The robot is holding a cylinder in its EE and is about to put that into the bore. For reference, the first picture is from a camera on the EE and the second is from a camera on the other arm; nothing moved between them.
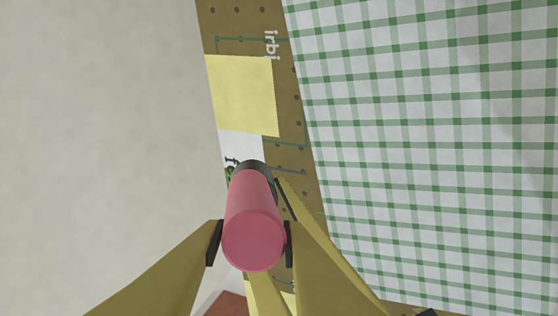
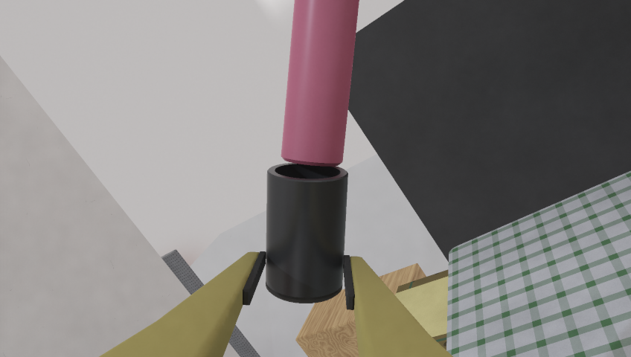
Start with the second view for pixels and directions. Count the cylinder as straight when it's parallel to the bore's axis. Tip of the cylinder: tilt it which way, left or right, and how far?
3.5° to the right
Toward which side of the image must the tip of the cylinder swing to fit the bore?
Right
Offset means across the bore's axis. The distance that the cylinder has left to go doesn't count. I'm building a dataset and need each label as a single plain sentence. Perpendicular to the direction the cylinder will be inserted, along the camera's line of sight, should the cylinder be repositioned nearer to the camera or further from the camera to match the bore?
It should be repositioned nearer to the camera.
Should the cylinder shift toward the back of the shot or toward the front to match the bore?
Toward the front
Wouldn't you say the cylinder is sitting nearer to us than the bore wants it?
No
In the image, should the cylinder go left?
Yes
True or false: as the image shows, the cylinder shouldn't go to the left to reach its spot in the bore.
False
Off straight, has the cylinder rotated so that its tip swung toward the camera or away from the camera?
Toward the camera
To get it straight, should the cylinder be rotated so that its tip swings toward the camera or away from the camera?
Away from the camera
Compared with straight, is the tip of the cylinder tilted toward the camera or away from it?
The tip is tilted 5.9° toward the camera.
